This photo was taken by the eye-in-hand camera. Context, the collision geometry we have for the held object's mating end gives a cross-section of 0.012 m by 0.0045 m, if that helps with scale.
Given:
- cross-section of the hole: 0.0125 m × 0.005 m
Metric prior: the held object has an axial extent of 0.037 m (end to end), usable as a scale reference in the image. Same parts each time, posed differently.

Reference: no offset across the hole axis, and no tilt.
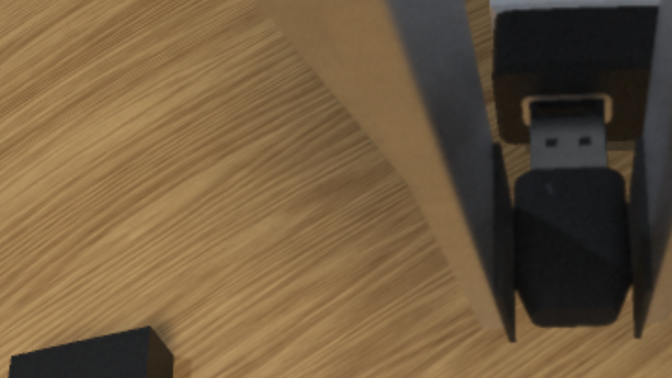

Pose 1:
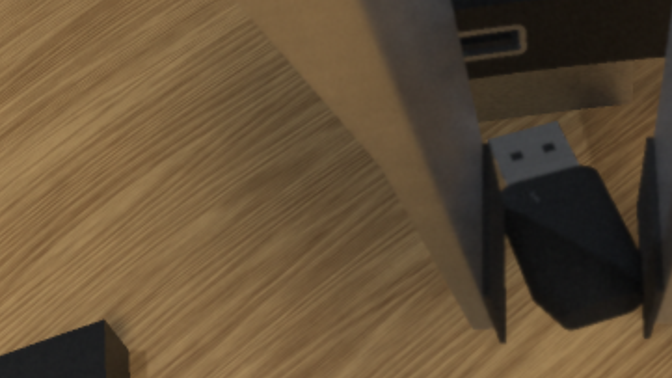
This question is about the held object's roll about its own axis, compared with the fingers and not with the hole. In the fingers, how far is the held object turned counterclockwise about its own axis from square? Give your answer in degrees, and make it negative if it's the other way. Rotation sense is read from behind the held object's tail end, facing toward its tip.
0.5
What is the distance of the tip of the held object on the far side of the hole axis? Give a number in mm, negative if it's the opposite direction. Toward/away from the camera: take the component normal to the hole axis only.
0.4
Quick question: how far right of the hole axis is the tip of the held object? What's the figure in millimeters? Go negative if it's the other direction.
3.3
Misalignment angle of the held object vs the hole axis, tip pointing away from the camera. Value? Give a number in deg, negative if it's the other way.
1.1
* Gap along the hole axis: 25.7 mm

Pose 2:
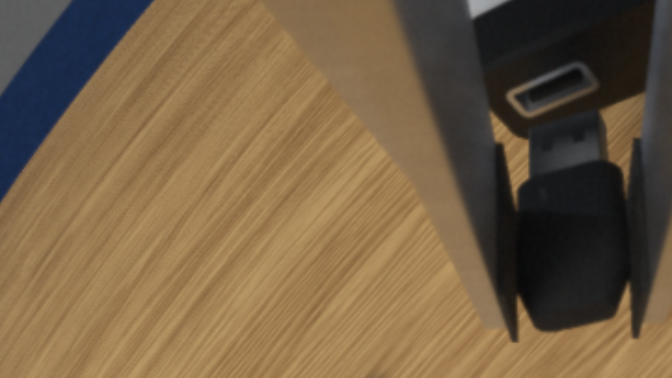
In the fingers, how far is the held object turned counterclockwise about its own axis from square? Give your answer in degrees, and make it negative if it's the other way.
20.2
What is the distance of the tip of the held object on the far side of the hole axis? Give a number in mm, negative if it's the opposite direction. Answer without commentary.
3.9
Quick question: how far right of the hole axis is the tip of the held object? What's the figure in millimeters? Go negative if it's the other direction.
2.2
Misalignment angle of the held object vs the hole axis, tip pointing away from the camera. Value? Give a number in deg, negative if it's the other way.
0.0
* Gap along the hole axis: 4.6 mm

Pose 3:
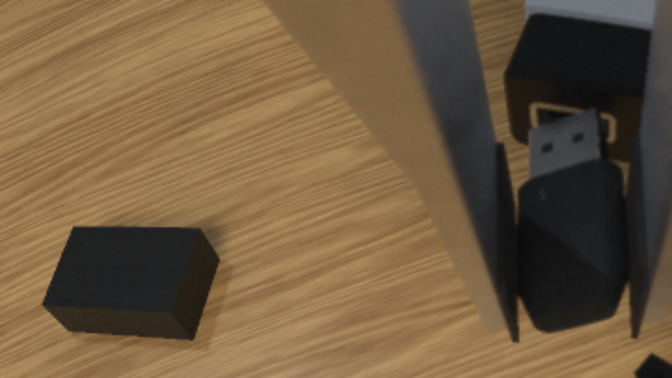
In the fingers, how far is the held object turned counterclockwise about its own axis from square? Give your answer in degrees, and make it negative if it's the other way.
22.9
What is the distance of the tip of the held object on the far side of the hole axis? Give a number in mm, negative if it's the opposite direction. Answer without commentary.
-2.3
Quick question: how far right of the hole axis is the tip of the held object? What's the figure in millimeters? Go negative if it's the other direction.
-0.6
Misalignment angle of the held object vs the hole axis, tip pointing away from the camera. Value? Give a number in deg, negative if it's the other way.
6.1
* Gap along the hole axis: 3.1 mm
